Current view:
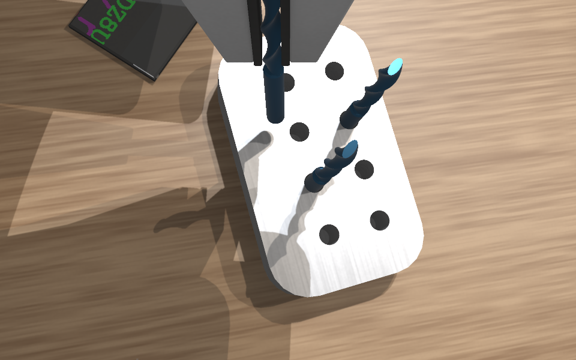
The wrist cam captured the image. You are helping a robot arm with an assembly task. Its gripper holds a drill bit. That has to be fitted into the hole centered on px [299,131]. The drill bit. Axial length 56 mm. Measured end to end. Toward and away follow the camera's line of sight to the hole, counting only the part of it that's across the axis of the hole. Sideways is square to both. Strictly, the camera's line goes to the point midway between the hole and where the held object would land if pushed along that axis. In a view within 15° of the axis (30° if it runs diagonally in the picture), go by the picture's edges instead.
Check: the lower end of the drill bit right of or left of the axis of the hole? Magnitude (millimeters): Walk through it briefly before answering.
Leading end at (275, 116), hole at (299, 131)
Gap along the axis ≈ 8.5 mm
Pushed straight in, it lands at (272, 125)
Its miss has a component of 27.5 px left
Scale that way ≈ 3.61 px/mm
Offset = 27.5 / 3.61 = 7.6 mm
Answer: Left, 7.6 mm

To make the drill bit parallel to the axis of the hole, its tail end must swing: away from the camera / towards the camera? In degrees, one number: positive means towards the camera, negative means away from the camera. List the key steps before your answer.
Leading end at (275, 116)
30 mm back along its center line: (272, 56)
If it were straight, that would be at (291, 77)
The difference has a component of 11.6 px away from the camera
At about 4.42 px/mm, that's 11.6 / 4.42 = 2.6 mm
Its tail end leans asin(2.6 / 30) = 5° that way, so its leading end points towards the camera
Answer: 5

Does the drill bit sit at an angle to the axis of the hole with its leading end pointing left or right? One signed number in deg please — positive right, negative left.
11
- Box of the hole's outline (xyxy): [289, 122, 309, 141]
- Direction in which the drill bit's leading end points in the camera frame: [0.00, 0.33, 0.94]
